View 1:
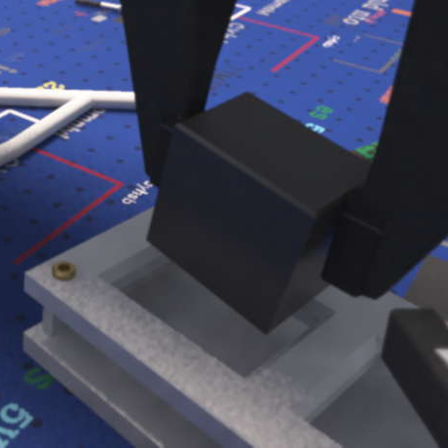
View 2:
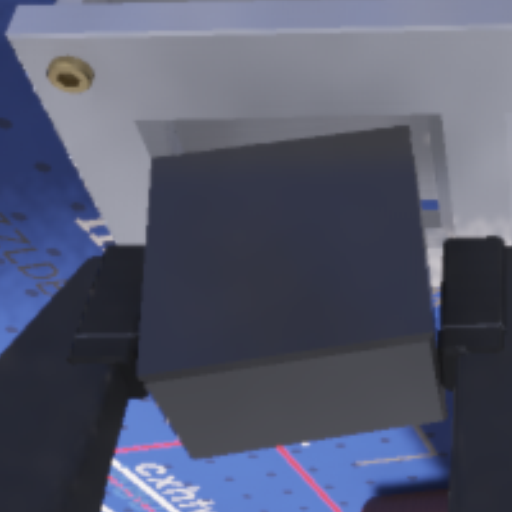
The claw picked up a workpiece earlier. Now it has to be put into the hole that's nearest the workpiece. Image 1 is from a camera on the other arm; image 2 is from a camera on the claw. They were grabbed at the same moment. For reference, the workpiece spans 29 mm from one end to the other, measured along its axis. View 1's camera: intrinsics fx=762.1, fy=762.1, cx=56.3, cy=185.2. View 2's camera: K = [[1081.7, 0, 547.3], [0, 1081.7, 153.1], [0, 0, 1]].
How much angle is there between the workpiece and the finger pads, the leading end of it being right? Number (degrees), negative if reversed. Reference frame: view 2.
-8

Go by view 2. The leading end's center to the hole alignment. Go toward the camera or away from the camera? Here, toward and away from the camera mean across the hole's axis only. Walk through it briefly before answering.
View 2: leading end at x=297, y=189, hole at x=307, y=188
View 1: leading end at x=235, y=264, hole at x=214, y=293
Let g be the gap along the axis, d the offset away from view 2's camera, and s the offset to the right in view 2
s ≈ -1.3 mm
In view 2 it looks 0.2 mm out along the axis: 0.79 g + 0.61 d = 0.2
In view 1 it looks 6.3 mm out along the axis: 0.78 g - 0.43 d - 0.45 s = 6.3
Solving: g = 4.4 mm, d = -5.3 mm
Answer: Away

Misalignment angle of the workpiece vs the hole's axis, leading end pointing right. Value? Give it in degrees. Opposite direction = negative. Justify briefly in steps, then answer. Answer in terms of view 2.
Leading end at x=297, y=189
20 mm back along its center line: x=302, y=330
If it were straight, that would be at x=276, y=329
The difference has a component of 26.3 px right
At about 9.11 px/mm, that's 26.3 / 9.11 = 2.9 mm
Its tail end leans asin(2.9 / 20) = 8° that way, so its leading end points left
Answer: -8
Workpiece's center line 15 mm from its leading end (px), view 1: x=256, y=207
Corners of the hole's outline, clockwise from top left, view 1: x=110, y=276, x=188, y=232, x=322, y=311, x=246, y=370
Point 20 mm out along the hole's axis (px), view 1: x=230, y=207
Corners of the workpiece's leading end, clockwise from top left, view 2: x=158, y=156, x=403, y=124, x=418, y=218, x=200, y=248
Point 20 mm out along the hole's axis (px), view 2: x=288, y=321
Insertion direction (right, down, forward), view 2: [-0.03, -0.77, 0.64]
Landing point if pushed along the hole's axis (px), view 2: x=301, y=162
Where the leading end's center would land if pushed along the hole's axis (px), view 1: x=232, y=282

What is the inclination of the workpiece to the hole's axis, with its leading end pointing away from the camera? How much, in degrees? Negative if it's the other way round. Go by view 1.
6

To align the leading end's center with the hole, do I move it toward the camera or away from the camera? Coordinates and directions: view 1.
Toward
